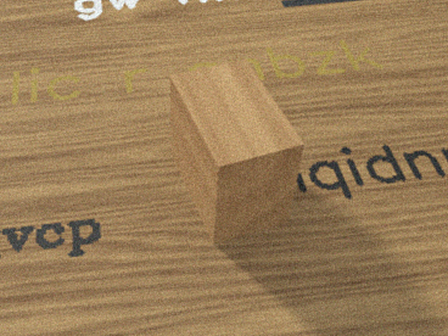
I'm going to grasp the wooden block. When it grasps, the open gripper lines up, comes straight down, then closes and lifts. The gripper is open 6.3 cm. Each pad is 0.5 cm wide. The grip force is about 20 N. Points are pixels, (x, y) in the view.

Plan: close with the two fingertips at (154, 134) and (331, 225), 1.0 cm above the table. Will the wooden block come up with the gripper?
Yes
